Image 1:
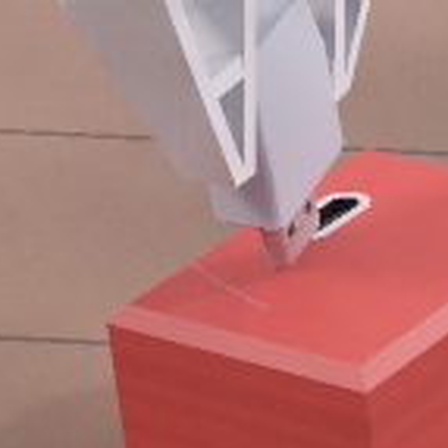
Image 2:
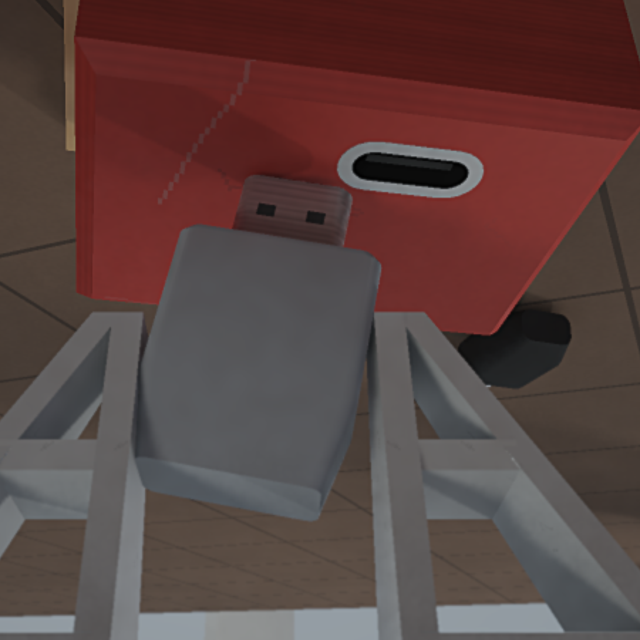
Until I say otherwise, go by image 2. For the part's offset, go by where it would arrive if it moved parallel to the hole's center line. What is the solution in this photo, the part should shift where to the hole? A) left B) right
B
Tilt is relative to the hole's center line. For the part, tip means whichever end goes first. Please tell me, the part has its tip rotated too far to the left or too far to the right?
Too far to the right.
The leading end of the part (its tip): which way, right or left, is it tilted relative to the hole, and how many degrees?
Right, 11°
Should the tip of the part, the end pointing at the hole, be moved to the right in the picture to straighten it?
No
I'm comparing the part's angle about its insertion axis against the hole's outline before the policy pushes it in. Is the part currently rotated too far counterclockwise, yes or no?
Yes.
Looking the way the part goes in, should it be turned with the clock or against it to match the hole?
With it
